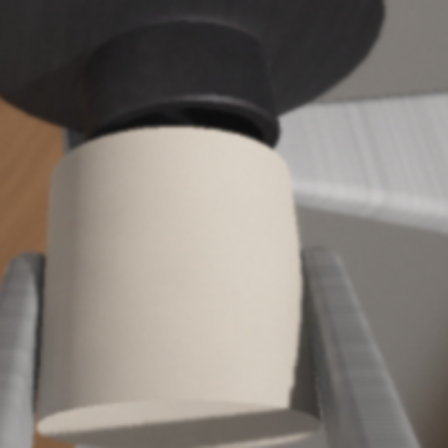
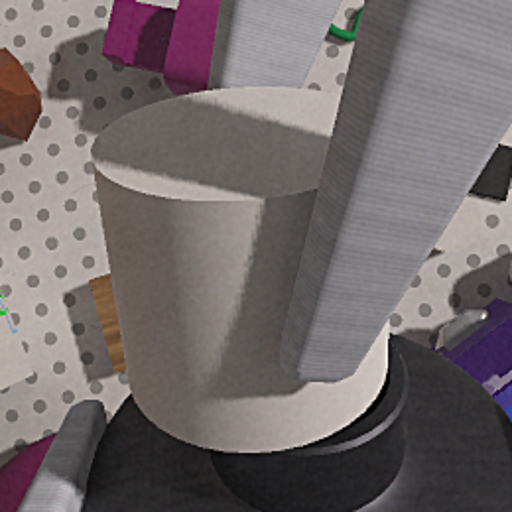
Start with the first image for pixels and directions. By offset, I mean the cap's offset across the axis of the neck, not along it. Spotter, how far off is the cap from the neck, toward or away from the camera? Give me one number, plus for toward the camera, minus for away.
-4.6 mm
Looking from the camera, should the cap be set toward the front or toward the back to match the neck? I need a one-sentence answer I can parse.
It should be set toward the front.
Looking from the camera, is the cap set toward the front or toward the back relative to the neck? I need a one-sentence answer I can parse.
It is set toward the back.
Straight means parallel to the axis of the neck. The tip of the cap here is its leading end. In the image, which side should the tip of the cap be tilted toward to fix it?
Left
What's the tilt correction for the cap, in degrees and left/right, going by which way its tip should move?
2.5° left
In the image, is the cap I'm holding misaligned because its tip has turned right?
Yes
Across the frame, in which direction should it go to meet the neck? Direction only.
right
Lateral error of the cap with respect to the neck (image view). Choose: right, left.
Left
